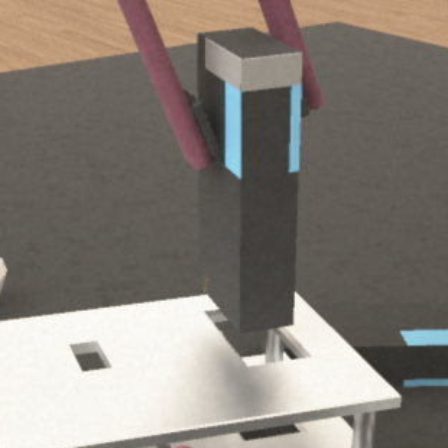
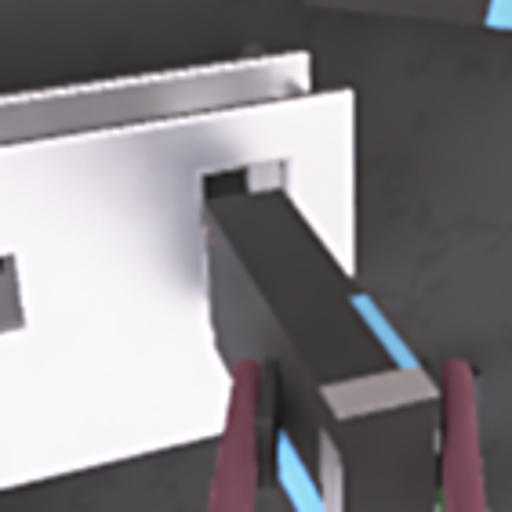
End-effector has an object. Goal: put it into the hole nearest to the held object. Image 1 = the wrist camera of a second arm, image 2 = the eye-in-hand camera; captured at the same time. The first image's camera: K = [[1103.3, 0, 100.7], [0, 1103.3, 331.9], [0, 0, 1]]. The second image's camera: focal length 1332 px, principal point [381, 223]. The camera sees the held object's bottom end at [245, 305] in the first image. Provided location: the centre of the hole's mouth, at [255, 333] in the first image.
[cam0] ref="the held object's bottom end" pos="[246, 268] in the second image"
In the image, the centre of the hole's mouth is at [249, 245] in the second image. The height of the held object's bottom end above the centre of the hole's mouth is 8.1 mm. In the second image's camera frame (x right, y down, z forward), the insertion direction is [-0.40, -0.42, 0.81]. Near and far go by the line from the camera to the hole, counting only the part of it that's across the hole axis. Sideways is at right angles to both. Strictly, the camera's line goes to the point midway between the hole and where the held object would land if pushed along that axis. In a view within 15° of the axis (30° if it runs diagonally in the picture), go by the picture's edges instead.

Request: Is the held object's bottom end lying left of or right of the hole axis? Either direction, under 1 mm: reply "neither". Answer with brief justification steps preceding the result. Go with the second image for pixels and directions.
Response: Tip at [246, 268], hole at [249, 245]
Gap along the axis ≈ 8.1 mm
Pushed straight in, it lands at [232, 247]
Its miss has a component of 15.1 px left
Scale that way ≈ 5.68 px/mm
Offset = 15.1 / 5.68 = 2.7 mm
Answer: left
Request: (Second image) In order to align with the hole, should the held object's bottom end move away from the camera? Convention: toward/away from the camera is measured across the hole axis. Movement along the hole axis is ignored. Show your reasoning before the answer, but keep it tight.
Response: The second image: tip at [246, 268], hole at [249, 245]
The first image: tip at [245, 305], hole at [255, 333]
Let g be the gap along the axis, d the offset away from the second image's camera, and s the offset to the right in the second image
s ≈ -2.7 mm
In the second image it looks 3.0 mm out along the axis: 0.54 g + 0.84 d + 0.01 s = 3.0
In the first image it looks 6.8 mm out along the axis: 0.89 g - 0.28 d + 0.35 s = 6.8
Solving: g = 8.2 mm, d = -1.7 mm
Answer: yes
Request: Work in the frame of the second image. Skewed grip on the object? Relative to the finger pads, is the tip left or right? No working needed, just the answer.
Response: left
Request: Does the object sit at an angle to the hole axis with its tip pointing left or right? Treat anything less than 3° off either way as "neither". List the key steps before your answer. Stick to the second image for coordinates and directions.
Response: Tip at [246, 268]
50 mm back along its center line: [348, 430]
If it were straight, that would be at [359, 427]
The difference has a component of 10.7 px left
At about 7.15 px/mm, that's 10.7 / 7.15 = 1.5 mm
Its back end leans asin(1.5 / 50) = 2° that way, so its tip points right
Answer: neither
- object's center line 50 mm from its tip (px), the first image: [246, 110]
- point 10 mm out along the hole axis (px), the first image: [257, 297]
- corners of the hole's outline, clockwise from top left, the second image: [202, 176], [286, 161], [292, 309], [213, 326]
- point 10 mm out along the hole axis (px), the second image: [267, 270]
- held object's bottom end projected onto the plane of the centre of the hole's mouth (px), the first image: [243, 334]
